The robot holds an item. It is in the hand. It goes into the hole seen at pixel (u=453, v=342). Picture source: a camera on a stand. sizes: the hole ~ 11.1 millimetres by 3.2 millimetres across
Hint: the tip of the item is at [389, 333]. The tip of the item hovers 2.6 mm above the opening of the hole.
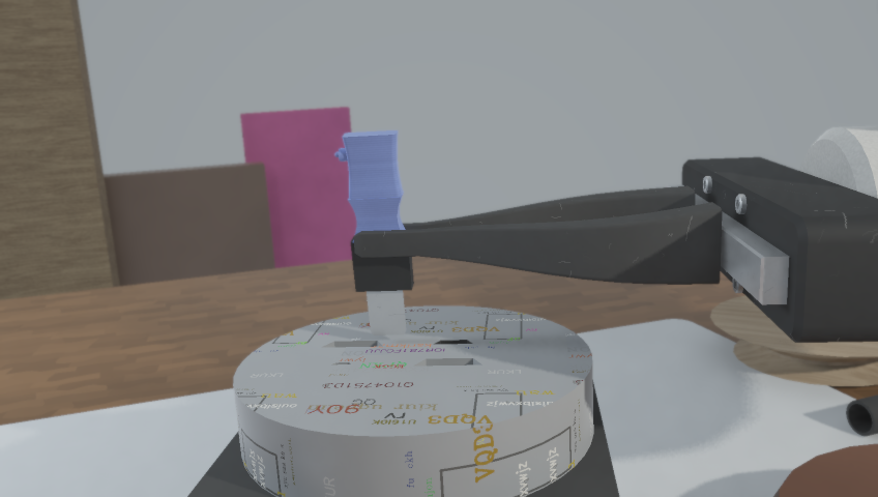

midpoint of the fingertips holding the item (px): [357, 240]
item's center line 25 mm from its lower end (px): [381, 253]
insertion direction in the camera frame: [0.06, 0.97, 0.22]
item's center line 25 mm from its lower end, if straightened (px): [383, 250]
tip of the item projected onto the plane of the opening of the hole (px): [390, 341]
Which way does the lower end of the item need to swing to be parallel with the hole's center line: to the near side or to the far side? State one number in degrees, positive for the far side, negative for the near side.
-7
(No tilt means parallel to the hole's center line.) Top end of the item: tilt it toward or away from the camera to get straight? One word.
away
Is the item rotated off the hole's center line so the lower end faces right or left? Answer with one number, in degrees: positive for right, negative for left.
1
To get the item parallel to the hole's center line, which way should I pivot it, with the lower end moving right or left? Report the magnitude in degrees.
1° left
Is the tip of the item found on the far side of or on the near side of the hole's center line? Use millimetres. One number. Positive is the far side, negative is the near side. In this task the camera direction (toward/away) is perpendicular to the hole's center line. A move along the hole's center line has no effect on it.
4.2
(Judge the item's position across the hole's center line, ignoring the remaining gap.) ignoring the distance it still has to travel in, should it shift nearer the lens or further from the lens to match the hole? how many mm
nearer the lens, 4.2 mm
